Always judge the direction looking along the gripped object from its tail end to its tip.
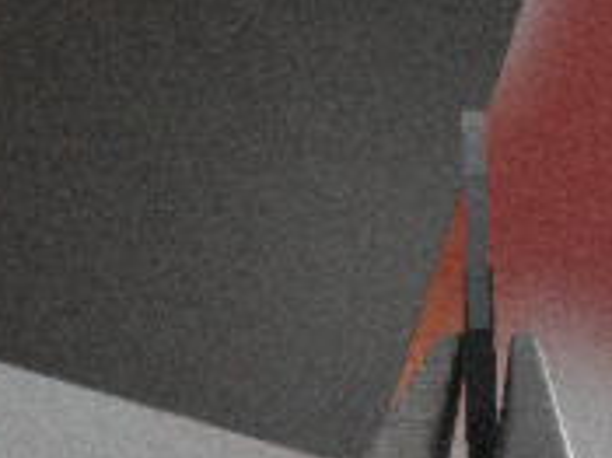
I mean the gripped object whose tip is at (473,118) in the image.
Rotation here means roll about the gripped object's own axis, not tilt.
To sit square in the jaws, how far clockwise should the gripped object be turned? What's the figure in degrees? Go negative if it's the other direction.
-7.4
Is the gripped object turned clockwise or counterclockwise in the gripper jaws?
clockwise
